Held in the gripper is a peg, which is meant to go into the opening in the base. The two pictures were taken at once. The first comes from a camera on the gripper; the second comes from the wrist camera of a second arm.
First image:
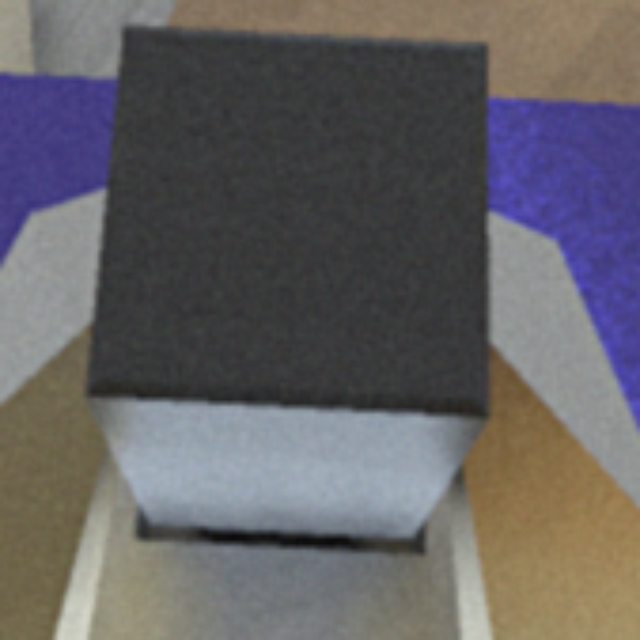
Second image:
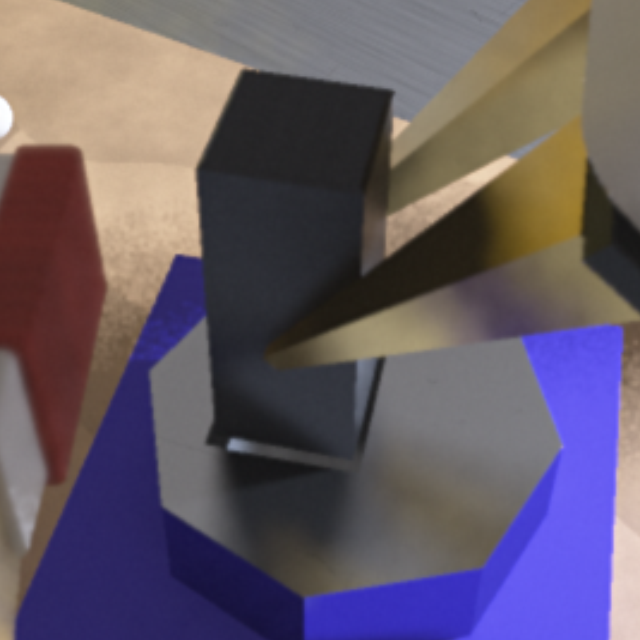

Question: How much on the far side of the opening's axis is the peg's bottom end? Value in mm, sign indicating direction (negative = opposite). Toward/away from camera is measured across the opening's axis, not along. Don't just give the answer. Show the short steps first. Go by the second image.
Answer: Lower end at (299, 395), opening at (299, 396)
Gap along the axis ≈ 0.2 mm
Pushed straight in, it lands at (299, 396)
Its miss has a component of 0.3 px further from the camera
Scale that way ≈ 3.44 px/mm
Offset = 0.3 / 3.44 = 0.1 mm
So: 0.1

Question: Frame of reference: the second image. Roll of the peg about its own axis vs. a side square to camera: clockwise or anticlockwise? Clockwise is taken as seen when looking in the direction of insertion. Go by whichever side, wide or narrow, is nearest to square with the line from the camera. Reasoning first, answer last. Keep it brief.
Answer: Across its lower end, its midline runs from (239, 385) to (361, 406)
Square to the camera, that would run from (236, 396) to (362, 395)
So it's rolled about 13° clockwise
So: clockwise

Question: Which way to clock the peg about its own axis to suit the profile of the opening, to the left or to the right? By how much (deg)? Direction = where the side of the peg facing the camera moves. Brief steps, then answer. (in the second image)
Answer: Across its lower end, its midline runs from (239, 385) to (361, 406)
Matched to the opening, that would run from (239, 385) to (361, 406)
So it's rolled about 0°
So: 0°

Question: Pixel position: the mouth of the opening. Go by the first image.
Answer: (286, 398)

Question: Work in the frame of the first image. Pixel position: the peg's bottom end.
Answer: (287, 399)

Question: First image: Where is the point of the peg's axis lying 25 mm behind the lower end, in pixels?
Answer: (289, 356)

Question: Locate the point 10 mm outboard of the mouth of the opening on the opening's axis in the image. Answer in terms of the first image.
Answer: (287, 382)

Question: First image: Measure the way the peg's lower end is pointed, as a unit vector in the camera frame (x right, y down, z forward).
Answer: [-0.01, 0.45, 0.89]

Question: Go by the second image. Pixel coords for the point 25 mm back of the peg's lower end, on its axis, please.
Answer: (299, 323)

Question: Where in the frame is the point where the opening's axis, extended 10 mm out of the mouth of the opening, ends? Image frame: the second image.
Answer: (299, 368)

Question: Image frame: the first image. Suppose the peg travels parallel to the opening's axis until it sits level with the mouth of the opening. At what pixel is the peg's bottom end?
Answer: (287, 399)
